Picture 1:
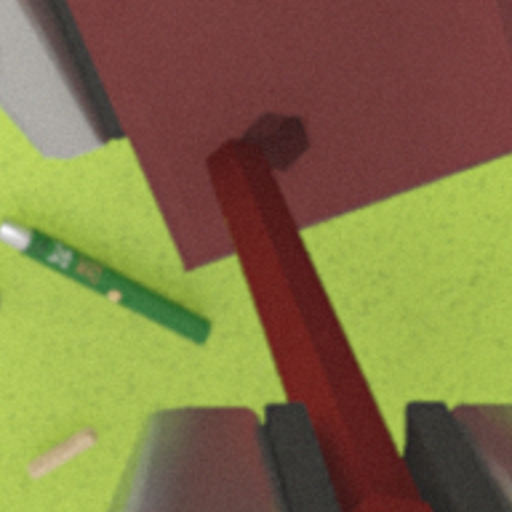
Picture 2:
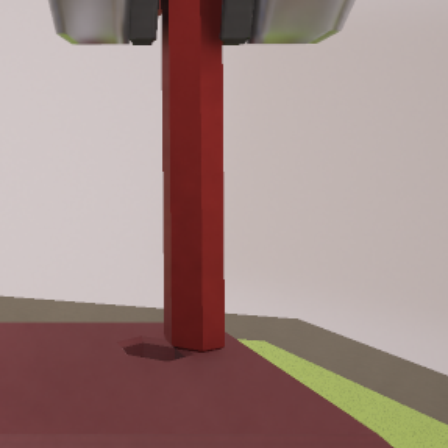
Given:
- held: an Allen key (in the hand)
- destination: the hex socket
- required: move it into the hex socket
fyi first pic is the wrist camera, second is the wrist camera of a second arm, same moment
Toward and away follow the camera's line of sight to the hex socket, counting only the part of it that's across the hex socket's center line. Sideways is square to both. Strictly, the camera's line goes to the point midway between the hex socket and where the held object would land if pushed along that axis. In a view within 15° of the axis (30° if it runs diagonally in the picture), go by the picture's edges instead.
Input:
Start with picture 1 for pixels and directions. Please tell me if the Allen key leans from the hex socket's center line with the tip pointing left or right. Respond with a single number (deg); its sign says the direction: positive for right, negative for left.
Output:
-1
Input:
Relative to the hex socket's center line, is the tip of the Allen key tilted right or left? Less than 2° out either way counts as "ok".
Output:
ok
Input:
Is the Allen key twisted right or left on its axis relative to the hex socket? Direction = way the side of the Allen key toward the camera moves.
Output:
Right
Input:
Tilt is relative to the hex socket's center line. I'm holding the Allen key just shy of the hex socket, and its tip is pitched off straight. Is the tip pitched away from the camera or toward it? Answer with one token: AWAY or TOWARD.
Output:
TOWARD
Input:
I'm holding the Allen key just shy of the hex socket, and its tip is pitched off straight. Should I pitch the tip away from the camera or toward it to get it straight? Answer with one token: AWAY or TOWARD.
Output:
AWAY
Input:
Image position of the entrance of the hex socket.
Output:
(277, 145)
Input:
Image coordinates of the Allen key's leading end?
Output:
(235, 163)
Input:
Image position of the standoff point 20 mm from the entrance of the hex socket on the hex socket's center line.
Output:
(359, 329)
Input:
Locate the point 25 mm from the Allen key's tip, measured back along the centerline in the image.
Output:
(342, 433)
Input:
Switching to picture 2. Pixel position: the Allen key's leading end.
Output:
(193, 345)
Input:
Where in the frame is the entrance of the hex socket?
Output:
(153, 348)
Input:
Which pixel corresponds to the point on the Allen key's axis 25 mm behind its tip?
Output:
(191, 48)
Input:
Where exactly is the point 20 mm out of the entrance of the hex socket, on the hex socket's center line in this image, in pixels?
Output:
(159, 110)
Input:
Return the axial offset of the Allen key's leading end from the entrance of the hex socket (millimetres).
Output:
0.2 mm
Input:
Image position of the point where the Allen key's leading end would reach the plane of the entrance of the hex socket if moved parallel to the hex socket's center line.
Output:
(193, 347)
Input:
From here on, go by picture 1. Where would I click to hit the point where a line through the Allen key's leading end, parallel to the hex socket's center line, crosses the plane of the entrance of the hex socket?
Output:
(234, 161)
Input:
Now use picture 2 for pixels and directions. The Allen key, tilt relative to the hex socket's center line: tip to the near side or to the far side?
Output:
Near side
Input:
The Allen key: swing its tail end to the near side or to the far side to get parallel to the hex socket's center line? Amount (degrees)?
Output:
Near side, 2°
